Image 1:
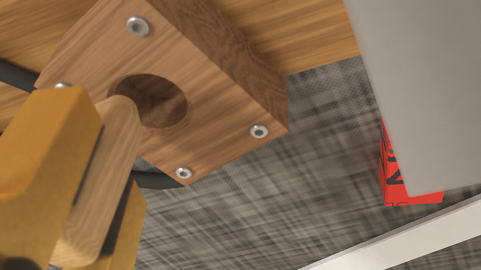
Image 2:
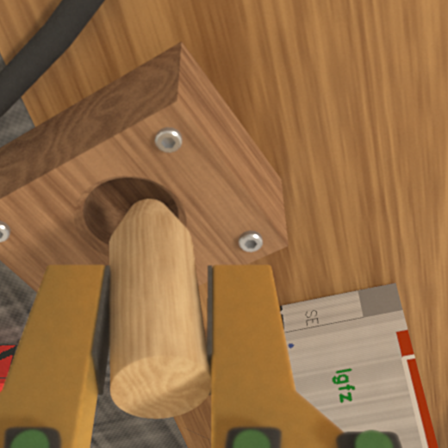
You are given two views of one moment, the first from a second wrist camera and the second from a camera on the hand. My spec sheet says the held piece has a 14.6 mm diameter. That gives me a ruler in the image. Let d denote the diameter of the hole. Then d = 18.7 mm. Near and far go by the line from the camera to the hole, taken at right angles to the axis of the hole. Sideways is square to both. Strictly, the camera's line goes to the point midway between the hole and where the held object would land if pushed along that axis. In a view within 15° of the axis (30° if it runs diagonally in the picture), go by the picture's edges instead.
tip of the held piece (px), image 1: [122, 107]
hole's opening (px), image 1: [150, 106]
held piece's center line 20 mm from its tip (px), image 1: [94, 165]
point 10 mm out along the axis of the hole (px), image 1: [141, 135]
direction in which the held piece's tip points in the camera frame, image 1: [0.08, -0.64, 0.76]
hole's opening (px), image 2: [130, 220]
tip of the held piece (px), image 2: [148, 214]
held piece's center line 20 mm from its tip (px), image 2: [154, 292]
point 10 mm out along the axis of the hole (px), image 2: [125, 256]
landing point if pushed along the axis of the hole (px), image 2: [149, 200]
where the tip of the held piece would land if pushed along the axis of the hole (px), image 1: [126, 96]
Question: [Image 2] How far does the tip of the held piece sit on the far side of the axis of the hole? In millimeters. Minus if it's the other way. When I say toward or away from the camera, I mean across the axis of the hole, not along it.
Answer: -5.5
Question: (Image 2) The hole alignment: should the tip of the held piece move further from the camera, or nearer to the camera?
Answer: further
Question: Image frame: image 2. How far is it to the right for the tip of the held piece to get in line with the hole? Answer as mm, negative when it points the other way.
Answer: -3.2
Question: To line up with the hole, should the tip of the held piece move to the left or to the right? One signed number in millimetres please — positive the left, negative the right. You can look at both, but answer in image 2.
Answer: 3.2
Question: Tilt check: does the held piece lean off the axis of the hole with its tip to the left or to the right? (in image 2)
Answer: left
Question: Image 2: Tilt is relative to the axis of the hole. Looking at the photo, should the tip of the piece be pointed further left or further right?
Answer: It should be pointed further right.
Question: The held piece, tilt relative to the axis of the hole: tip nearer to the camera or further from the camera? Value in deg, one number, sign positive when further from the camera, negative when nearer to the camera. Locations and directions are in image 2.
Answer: 1
